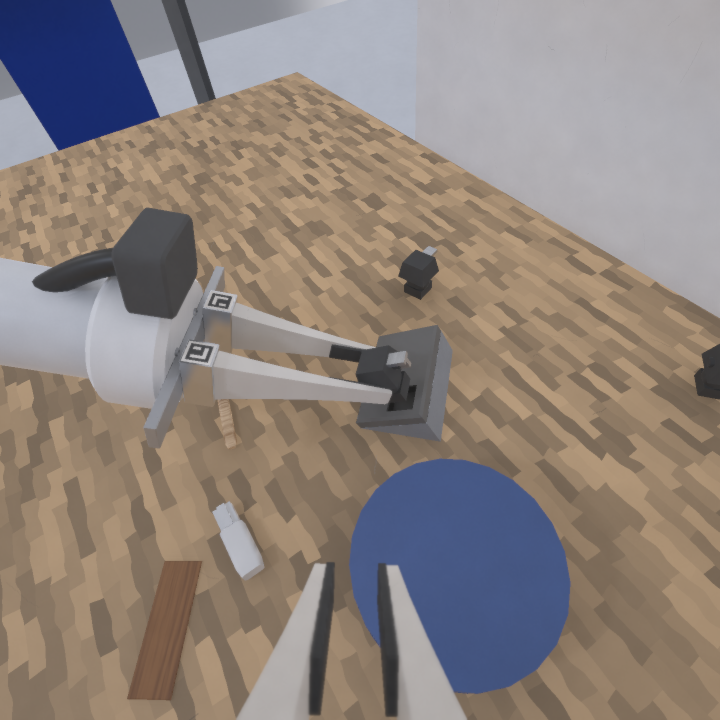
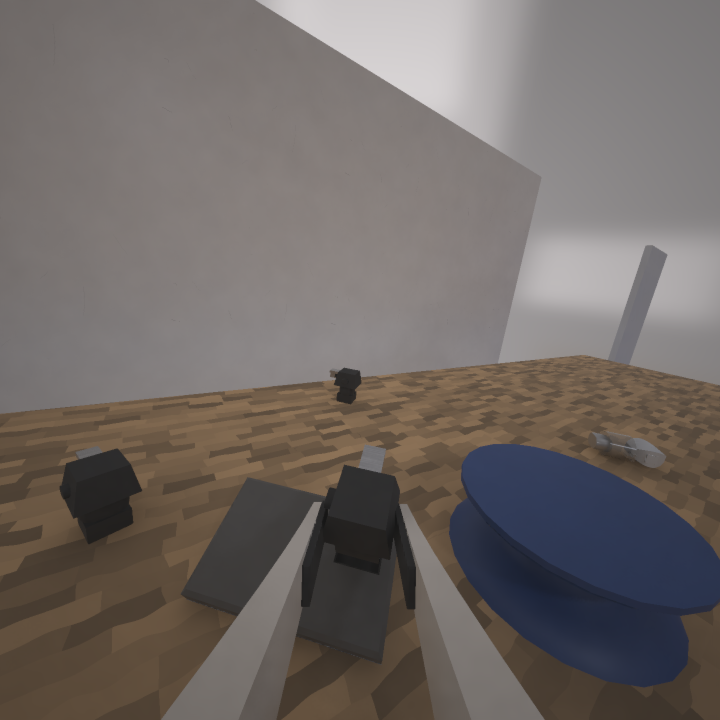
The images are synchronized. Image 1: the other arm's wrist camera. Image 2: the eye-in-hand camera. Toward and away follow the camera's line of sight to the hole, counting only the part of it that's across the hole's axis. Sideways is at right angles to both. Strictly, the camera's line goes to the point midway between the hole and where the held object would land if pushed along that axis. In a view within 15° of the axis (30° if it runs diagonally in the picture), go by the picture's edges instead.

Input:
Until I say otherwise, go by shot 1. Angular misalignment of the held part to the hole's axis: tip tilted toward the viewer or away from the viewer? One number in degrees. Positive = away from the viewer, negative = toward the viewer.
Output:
0
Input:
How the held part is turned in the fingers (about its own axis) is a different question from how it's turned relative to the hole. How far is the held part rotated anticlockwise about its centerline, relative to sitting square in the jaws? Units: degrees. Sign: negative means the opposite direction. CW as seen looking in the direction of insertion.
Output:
-13
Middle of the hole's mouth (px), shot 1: (401, 398)
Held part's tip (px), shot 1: (396, 391)
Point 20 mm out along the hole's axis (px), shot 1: (388, 380)
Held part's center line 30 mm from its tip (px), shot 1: (375, 364)
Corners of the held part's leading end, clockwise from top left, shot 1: (388, 382), (410, 380), (406, 401), (383, 403)
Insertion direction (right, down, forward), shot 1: [0.49, 0.61, 0.63]
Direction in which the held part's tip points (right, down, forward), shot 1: [0.49, 0.61, 0.63]
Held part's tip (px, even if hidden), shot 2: (361, 535)
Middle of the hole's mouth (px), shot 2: (361, 543)
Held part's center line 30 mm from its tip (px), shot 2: (362, 501)
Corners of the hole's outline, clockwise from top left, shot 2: (347, 517), (385, 527), (377, 572), (335, 560)
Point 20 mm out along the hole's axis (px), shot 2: (362, 523)
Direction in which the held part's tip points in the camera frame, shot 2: [-0.02, 0.77, 0.63]
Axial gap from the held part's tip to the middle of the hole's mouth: 7.6 mm
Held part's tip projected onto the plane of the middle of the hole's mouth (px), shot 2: (361, 542)
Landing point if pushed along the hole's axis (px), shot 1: (401, 398)
